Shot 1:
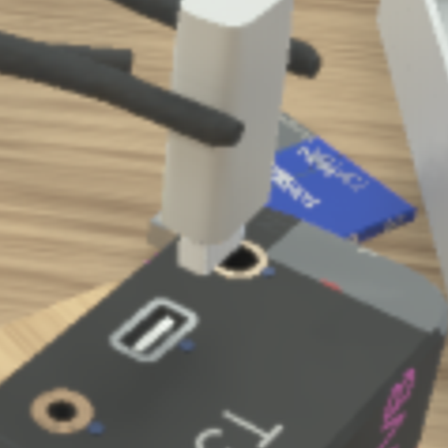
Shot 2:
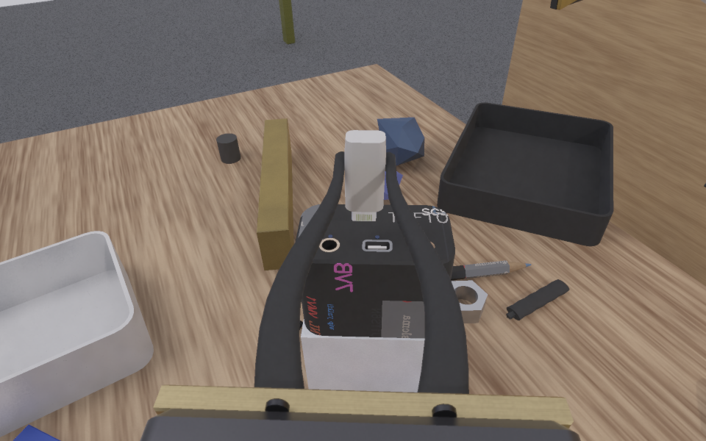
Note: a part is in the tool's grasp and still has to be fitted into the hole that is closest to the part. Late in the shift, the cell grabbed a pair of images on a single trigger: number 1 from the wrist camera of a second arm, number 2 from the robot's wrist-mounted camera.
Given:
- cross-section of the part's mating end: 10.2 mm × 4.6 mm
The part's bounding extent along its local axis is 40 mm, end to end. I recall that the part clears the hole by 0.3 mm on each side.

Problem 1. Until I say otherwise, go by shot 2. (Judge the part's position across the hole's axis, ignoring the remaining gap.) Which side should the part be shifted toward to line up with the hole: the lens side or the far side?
the lens side

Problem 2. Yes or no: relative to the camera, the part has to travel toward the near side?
Yes

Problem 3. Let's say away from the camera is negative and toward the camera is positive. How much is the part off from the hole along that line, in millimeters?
-4.1 mm

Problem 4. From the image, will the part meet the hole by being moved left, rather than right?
No
